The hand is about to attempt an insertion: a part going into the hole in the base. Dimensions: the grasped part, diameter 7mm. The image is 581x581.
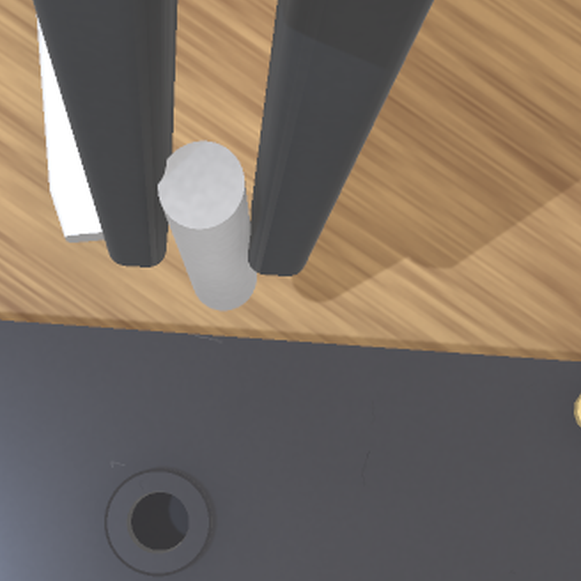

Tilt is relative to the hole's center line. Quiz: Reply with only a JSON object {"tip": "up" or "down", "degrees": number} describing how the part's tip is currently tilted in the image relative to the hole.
{"tip": "down", "degrees": 2}

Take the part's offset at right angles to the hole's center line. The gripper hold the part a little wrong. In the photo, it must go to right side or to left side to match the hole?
Left side

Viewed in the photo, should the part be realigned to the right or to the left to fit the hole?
Left

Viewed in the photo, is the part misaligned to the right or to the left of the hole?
Right

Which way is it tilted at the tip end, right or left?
right

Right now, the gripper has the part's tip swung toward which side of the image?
Right

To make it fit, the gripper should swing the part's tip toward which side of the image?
Left

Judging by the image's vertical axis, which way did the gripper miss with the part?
Up
